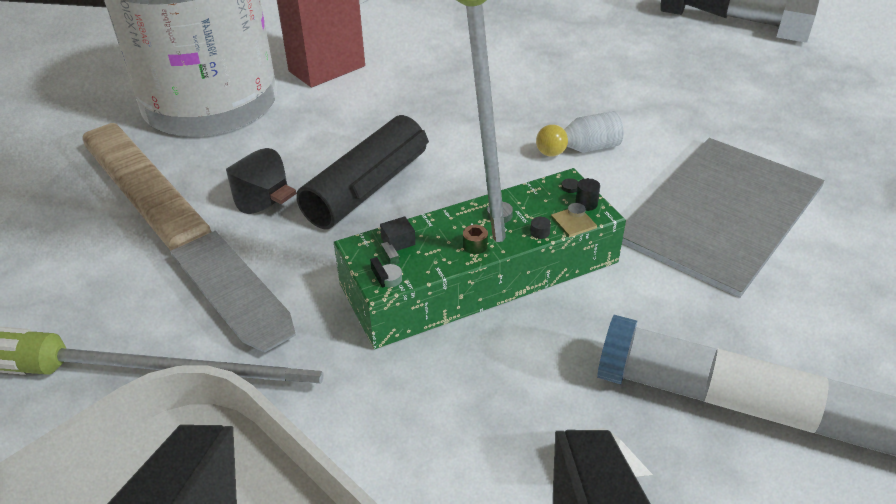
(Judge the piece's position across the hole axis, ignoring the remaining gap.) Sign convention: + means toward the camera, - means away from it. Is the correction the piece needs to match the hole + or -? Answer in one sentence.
The correction is -.
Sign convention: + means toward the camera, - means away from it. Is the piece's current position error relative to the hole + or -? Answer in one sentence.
The error is +.
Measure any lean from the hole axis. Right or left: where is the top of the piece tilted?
left
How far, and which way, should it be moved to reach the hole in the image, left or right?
7 mm left
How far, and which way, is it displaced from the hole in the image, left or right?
7 mm right
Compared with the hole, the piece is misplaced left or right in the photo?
Right
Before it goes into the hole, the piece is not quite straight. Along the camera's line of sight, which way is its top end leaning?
Toward the camera
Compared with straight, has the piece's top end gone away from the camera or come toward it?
Toward
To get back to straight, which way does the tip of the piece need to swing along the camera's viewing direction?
Toward the camera
